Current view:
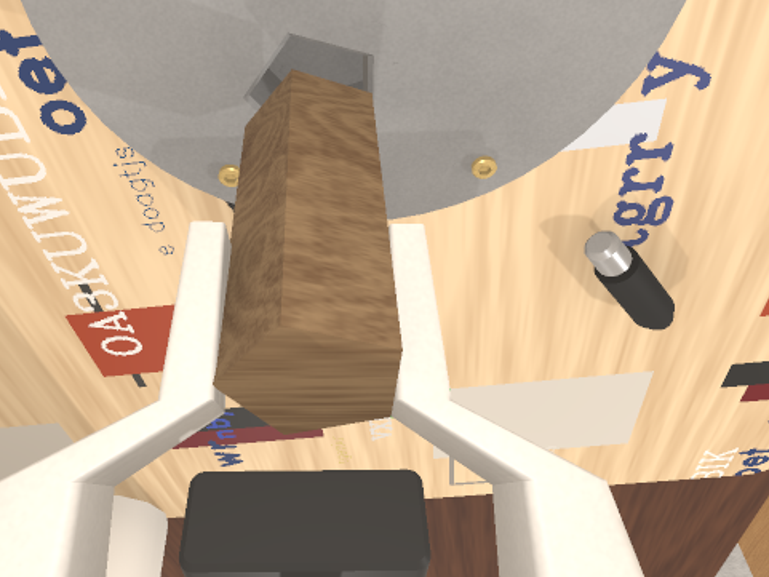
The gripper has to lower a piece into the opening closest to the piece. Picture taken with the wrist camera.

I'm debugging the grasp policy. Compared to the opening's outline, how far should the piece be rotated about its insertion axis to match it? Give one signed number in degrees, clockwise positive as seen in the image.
-3°
